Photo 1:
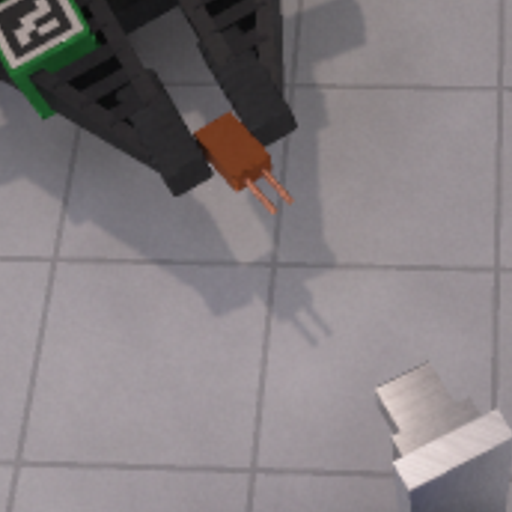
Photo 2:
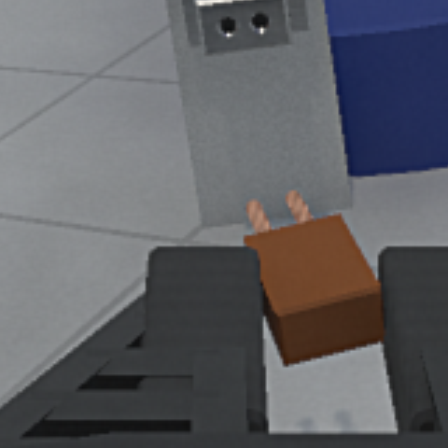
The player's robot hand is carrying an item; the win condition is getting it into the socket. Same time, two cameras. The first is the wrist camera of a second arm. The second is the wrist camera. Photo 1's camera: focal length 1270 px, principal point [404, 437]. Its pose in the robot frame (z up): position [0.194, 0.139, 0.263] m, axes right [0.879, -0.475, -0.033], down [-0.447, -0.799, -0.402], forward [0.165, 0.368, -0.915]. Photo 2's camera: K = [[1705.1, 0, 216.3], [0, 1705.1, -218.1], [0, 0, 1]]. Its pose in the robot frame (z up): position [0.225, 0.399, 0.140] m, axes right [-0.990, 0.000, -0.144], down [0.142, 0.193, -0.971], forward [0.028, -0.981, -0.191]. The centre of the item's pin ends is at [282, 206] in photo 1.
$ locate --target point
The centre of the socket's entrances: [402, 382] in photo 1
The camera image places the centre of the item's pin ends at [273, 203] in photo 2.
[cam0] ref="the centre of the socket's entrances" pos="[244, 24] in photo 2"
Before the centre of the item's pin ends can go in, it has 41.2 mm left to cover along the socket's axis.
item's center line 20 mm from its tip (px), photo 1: [218, 135]
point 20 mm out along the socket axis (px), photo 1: [345, 288]
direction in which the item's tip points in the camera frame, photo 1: [0.61, 0.71, -0.35]
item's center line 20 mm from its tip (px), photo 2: [327, 316]
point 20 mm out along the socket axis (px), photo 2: [247, 92]
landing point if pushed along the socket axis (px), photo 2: [261, 38]
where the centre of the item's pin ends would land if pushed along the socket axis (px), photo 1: [393, 391]
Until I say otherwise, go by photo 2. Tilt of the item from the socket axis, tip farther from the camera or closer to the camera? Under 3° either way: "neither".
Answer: neither
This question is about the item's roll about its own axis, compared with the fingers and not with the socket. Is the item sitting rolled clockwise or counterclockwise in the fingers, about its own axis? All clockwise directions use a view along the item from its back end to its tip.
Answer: counterclockwise
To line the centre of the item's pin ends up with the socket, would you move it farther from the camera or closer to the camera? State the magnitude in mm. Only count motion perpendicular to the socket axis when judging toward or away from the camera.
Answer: closer, 1.7 mm
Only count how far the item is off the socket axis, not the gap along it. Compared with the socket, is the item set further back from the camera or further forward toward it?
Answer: Further back
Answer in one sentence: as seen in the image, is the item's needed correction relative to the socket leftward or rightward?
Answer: Its needed correction is leftward.
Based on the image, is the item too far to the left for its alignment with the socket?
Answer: No
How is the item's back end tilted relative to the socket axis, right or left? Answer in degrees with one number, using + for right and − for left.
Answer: 10
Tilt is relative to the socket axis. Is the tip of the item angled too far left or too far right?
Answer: Too far left
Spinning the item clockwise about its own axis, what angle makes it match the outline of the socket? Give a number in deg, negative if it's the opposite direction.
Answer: 1
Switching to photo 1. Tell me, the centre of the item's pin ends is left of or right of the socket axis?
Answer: left
